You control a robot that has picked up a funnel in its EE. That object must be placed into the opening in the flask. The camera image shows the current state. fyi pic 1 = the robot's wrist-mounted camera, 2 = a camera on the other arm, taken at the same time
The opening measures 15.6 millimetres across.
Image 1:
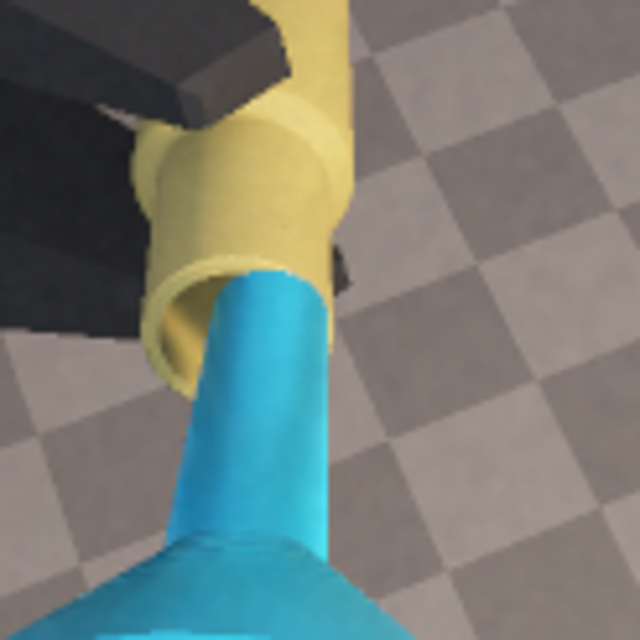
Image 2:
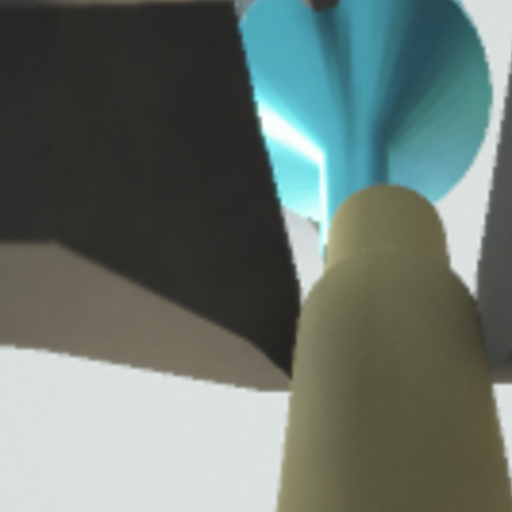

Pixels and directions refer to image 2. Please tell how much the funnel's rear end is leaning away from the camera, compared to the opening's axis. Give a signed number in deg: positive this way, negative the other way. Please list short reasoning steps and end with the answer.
Tip at (355, 256)
50 mm back along its center line: (357, 143)
If it were straight, that would be at (358, 155)
The difference has a component of 12.1 px closer to the camera
At about 4.78 px/mm, that's 12.1 / 4.78 = 2.5 mm
Its rear end leans asin(2.5 / 50) = 3° that way, so its tip points farther from the camera
Answer: -3

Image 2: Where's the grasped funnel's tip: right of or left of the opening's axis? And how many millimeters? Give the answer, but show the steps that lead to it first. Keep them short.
Tip at (355, 256), opening at (386, 240)
Gap along the axis ≈ 5.1 mm
Pushed straight in, it lands at (355, 269)
Its miss has a component of 31.1 px left
Scale that way ≈ 6.21 px/mm
Offset = 31.1 / 6.21 = 5.0 mm
Answer: Left, 5.0 mm

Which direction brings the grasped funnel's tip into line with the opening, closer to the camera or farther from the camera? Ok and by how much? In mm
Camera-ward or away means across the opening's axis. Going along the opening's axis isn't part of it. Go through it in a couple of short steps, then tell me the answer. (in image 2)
Image 2: tip at (355, 256), opening at (386, 240)
Image 1: tip at (270, 316), opening at (237, 336)
Let g be the gap along the axis, d the offset away from image 2's camera, and s the offset to the right in image 2
s ≈ -5.0 mm
In image 2 it looks -2.4 mm out along the axis: 0.39 g - 0.92 d - 0.03 s = -2.4
In image 1 it looks -2.1 mm out along the axis: 0.59 g - 0.26 d + 0.77 s = -2.1
Solving: g = 5.1 mm, d = 5.0 mm
Answer: Closer, 5.0 mm
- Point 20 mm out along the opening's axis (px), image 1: (232, 462)
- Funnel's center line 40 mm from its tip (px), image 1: (240, 601)
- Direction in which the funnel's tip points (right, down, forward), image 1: [-0.07, -0.58, 0.81]
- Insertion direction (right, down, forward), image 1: [-0.12, -0.58, 0.81]
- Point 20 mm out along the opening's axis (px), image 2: (384, 194)
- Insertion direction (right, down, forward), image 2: [0.01, 0.53, -0.84]
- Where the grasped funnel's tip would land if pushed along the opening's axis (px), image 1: (271, 286)
